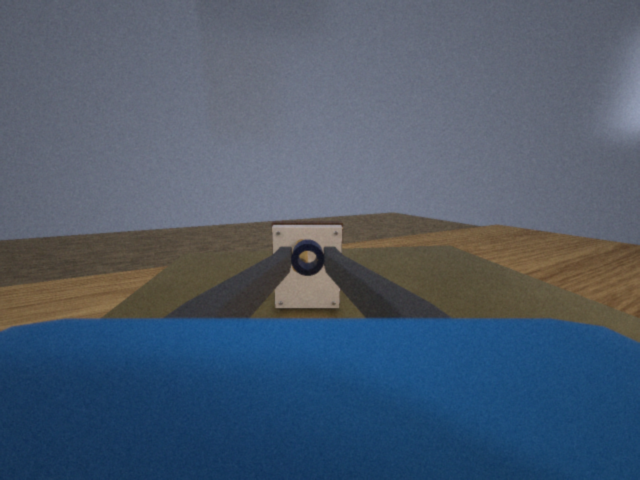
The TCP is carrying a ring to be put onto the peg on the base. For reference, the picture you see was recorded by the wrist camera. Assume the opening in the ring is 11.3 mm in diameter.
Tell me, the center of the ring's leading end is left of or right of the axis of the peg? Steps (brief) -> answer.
Leading end at [307, 254], peg at [299, 266]
Gap along the axis ≈ 3.9 mm
Pushed straight on, it lands at [307, 252]
Its miss has a component of 7.3 px right
Scale that way ≈ 1.5 px/mm
Offset = 7.3 / 1.5 = 4.9 mm
Final answer: Right
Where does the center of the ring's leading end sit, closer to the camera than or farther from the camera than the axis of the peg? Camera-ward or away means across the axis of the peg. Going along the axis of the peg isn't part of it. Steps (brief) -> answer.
Leading end at [307, 254], peg at [299, 266]
Gap along the axis ≈ 3.9 mm
Pushed straight on, it lands at [307, 252]
Its miss has a component of 14.4 px closer to the camera
Scale that way ≈ 1.42 px/mm
Offset = 14.4 / 1.42 = 10.1 mm
Final answer: Closer
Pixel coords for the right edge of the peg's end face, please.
[304, 266]
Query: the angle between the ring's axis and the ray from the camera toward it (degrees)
15 deg
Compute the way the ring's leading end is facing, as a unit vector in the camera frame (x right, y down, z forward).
[0.00, -0.23, 0.97]
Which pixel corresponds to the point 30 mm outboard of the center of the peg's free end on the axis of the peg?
[298, 285]
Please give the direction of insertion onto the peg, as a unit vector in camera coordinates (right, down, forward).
[0.00, -0.28, 0.96]
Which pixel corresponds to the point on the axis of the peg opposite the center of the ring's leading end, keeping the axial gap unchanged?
[299, 268]
